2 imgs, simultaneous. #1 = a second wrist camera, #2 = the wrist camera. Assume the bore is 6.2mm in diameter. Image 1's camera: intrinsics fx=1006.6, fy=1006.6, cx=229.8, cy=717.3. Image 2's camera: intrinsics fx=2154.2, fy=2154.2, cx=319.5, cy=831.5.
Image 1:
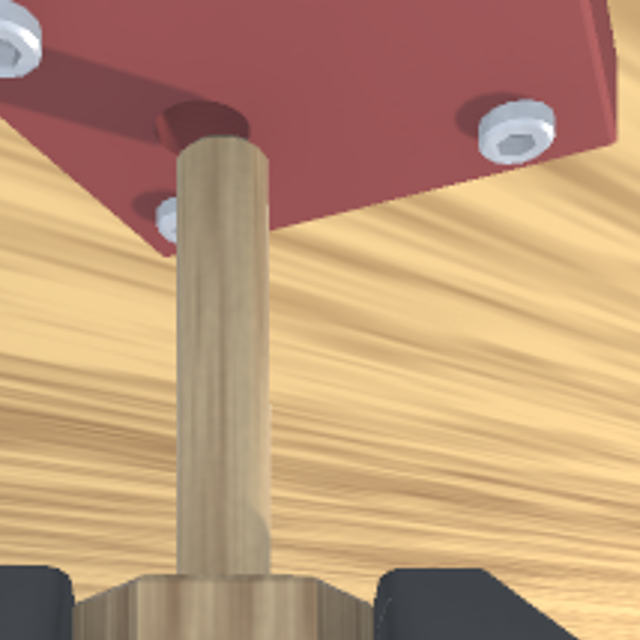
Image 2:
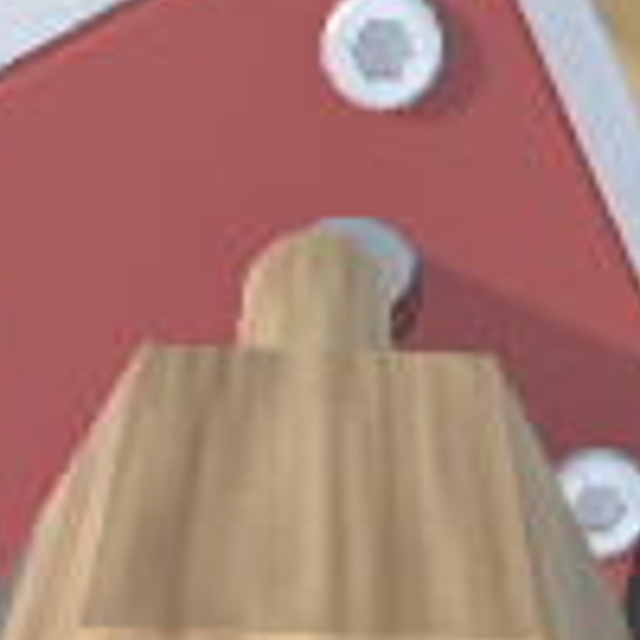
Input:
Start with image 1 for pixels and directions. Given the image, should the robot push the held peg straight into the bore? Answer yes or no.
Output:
No. Tilt the held peg's tail end 2.6 degrees to the far side, pivoting on its tip. Move the held peg 1.3 mm left. Then push it straight in.
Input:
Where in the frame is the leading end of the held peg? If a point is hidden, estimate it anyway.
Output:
(222, 158)
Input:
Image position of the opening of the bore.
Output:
(202, 131)
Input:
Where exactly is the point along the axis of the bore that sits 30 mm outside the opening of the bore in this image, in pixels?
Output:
(199, 595)
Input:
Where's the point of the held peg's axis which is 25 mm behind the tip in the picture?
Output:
(223, 539)
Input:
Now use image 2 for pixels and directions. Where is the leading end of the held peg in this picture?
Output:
(316, 297)
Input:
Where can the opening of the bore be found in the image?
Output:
(347, 291)
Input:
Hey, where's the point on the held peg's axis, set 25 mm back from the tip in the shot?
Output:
(310, 557)
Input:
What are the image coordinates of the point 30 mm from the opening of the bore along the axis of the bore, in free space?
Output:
(361, 572)
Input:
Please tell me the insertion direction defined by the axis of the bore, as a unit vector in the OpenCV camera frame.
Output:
[0.00, -0.50, 0.87]
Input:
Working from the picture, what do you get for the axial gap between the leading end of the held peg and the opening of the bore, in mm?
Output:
1.6 mm
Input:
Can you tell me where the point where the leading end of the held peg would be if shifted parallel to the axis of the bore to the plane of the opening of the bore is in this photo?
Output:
(316, 286)
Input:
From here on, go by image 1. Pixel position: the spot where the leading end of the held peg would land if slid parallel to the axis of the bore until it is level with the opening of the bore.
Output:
(222, 133)
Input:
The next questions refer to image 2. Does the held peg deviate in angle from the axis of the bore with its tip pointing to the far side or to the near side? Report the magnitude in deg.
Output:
Near side, 2.5 degrees
